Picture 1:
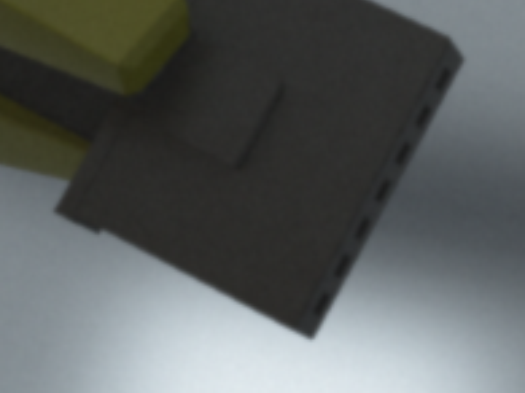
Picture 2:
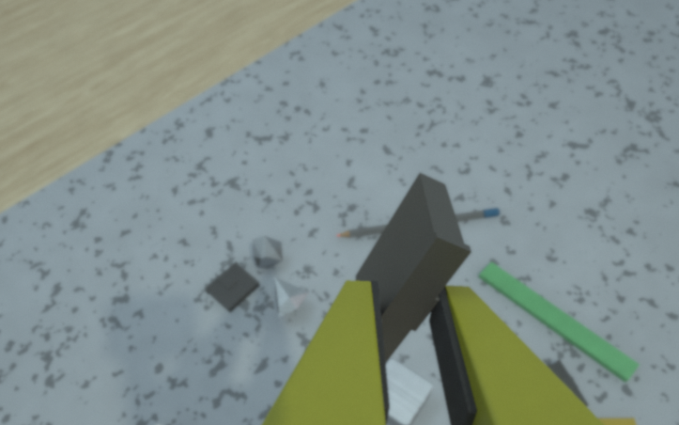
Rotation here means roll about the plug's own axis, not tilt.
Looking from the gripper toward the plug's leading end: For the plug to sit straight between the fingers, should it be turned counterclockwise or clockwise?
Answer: Counterclockwise
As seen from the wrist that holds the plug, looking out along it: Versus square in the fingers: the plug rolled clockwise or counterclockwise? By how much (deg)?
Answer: Clockwise, 22 degrees
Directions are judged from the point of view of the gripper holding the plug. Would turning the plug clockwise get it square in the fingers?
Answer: No
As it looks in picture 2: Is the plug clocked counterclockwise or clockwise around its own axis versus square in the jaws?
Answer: Clockwise
